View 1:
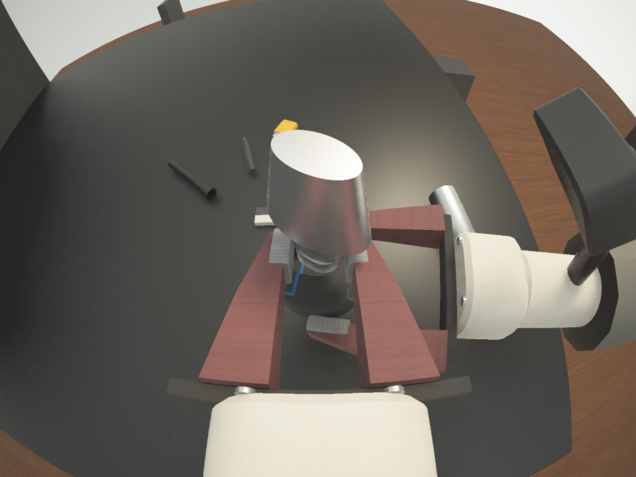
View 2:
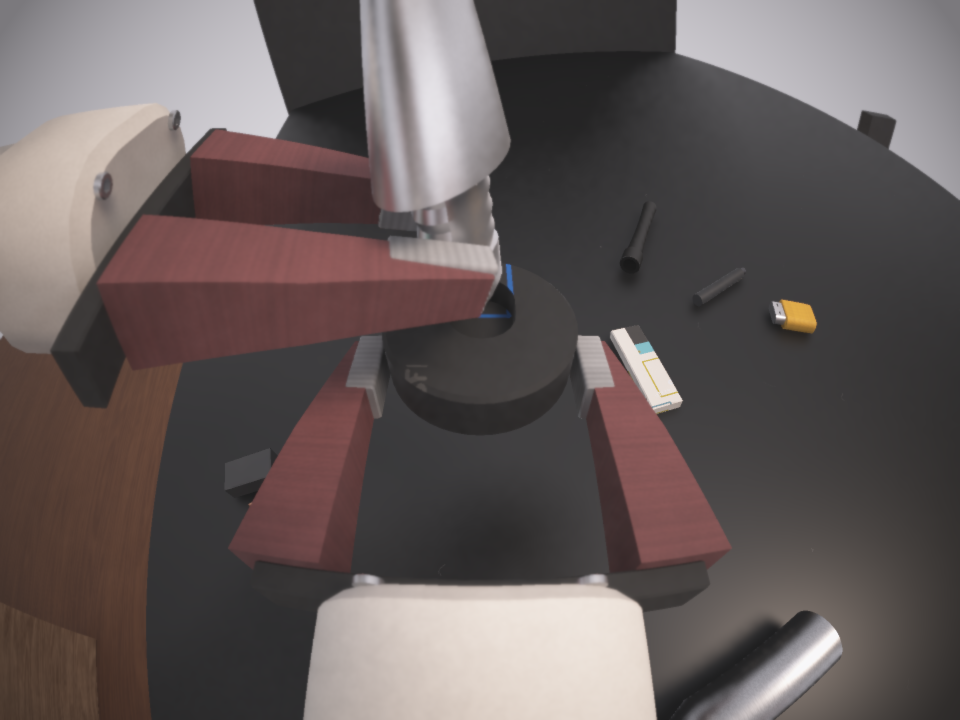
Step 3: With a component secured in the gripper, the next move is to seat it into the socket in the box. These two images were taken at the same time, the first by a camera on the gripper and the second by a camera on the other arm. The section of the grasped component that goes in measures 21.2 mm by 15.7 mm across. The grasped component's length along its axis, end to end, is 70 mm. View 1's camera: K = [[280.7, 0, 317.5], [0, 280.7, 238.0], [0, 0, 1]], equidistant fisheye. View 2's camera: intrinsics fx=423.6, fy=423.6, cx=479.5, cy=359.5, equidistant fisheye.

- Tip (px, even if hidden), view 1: (318, 255)
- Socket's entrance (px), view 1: (311, 259)
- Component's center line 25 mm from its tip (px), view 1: (317, 231)
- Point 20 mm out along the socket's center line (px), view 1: (310, 238)
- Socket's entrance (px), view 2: (481, 306)
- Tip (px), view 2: (467, 284)
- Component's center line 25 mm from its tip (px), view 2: (452, 197)
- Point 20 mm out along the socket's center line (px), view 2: (482, 247)
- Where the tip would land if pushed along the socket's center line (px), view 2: (468, 317)
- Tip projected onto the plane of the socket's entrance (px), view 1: (318, 266)
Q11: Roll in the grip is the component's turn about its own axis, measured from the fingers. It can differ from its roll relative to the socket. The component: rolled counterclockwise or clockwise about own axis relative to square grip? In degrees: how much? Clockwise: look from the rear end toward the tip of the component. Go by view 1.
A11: 31° clockwise
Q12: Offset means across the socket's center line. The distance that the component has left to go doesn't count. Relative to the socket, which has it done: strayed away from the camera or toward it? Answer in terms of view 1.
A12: toward
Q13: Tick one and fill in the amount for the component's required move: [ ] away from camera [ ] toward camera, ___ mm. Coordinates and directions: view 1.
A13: Away from camera, 4.5 mm
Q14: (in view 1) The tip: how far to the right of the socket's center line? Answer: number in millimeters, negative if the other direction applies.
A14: 3.4
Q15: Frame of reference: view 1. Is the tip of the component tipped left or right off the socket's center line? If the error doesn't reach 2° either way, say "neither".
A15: neither
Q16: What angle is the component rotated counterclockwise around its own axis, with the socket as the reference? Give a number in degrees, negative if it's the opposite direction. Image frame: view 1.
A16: -19
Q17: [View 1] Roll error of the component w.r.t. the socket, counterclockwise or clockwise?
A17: Clockwise
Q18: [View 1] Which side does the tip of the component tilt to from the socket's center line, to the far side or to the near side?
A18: Far side
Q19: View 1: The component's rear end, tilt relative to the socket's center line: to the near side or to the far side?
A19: Near side
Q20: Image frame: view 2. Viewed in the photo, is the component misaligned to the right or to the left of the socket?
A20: Left
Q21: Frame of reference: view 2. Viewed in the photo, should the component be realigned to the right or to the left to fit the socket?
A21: Right
